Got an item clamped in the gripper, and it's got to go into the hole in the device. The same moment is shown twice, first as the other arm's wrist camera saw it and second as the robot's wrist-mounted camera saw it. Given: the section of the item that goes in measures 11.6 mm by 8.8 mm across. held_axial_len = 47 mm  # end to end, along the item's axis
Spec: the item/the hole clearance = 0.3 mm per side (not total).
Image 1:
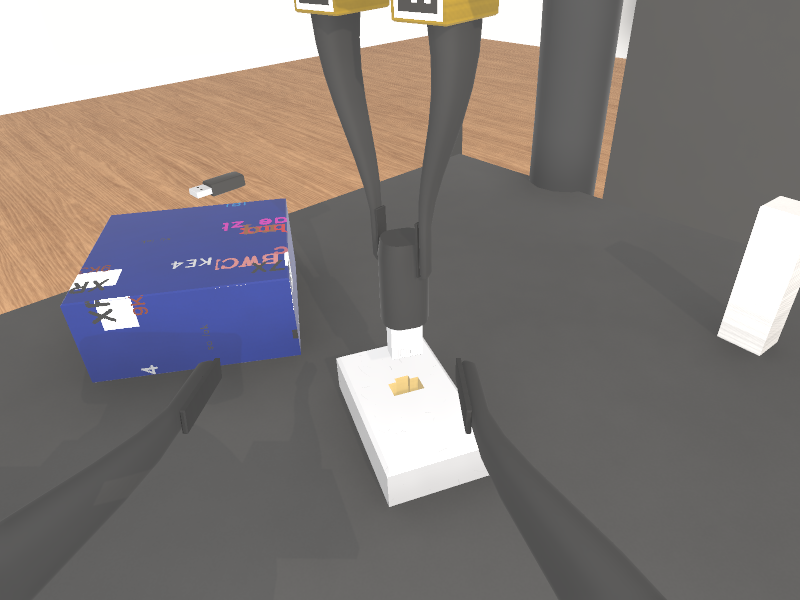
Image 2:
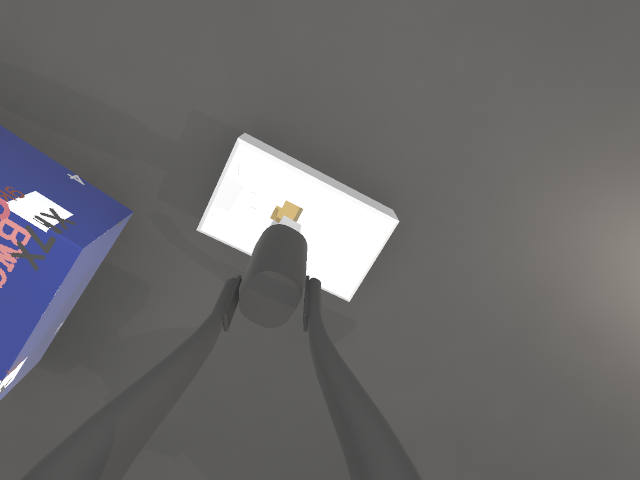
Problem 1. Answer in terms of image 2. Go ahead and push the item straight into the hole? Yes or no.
No. Turn the item 4 deg counterclockwise, as seen from its rear end. Then slide it straight in.
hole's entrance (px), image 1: x=406, y=386
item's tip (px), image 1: x=405, y=351
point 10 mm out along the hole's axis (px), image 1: x=405, y=365
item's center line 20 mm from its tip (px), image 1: x=404, y=306
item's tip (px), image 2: x=283, y=233
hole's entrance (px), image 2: x=287, y=218
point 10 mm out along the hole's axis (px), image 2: x=285, y=227
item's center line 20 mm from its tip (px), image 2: x=279, y=256
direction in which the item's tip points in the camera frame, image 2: [-0.01, -0.34, 0.94]
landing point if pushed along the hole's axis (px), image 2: x=287, y=218
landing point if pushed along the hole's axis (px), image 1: x=406, y=386
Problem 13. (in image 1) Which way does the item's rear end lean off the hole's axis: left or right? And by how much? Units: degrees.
1 deg right
